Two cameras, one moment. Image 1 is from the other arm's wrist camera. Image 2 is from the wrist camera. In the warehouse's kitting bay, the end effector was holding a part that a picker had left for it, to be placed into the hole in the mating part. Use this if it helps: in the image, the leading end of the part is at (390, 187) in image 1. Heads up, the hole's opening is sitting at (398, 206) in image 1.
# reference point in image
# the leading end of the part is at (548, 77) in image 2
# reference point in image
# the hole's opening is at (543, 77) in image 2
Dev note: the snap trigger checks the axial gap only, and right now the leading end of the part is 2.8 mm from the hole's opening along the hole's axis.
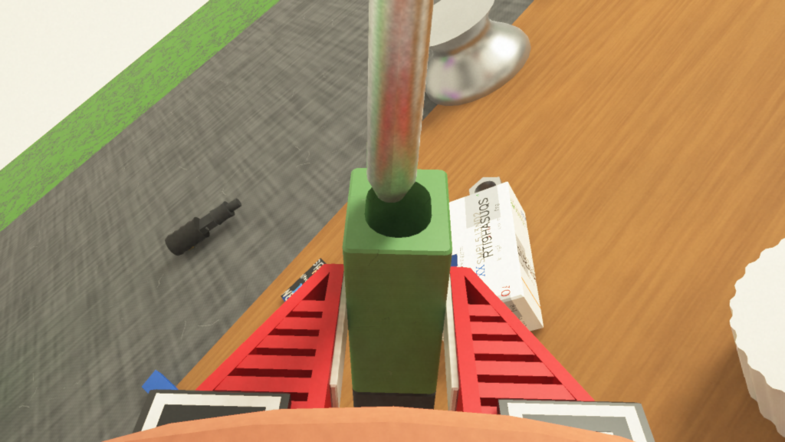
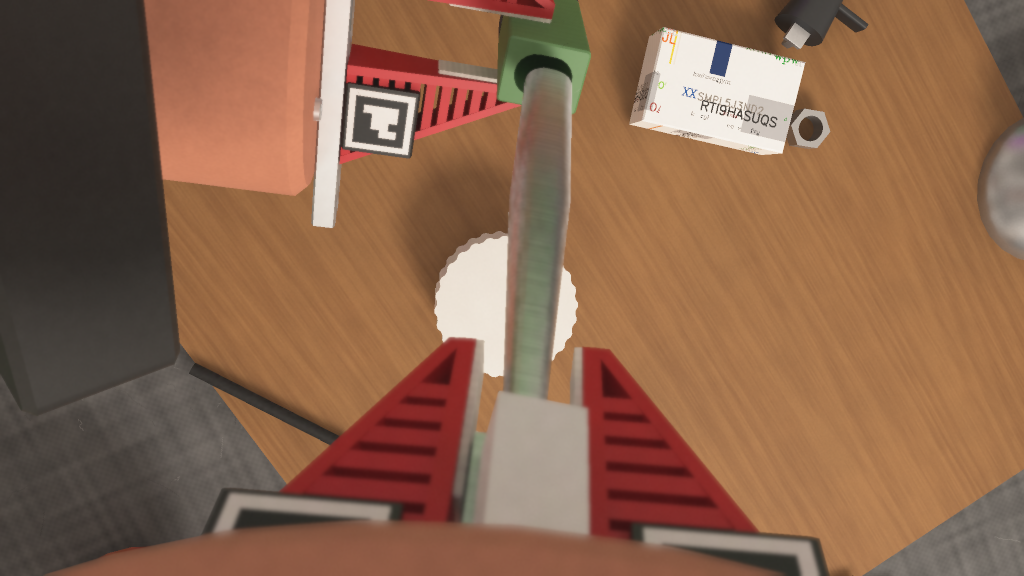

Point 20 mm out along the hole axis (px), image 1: (401, 84)
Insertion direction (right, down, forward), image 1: [-0.01, 0.73, 0.68]
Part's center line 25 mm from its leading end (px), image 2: (544, 131)
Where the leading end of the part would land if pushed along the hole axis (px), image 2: (548, 72)
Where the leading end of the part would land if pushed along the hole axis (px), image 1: (390, 202)
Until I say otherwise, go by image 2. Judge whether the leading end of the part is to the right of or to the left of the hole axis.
Right
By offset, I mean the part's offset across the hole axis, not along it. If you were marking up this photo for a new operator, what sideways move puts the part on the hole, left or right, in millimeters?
Left, 1 mm
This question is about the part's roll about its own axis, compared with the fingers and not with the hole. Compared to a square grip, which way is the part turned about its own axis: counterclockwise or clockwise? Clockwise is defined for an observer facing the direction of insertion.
Clockwise
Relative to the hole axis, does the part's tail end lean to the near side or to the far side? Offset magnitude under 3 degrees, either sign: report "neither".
neither
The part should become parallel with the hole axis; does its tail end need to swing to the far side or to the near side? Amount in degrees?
1 degree to the near side
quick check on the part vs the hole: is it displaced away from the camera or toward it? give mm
toward the camera, 1 mm
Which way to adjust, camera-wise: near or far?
Far.
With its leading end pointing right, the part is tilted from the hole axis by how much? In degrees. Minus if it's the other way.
4
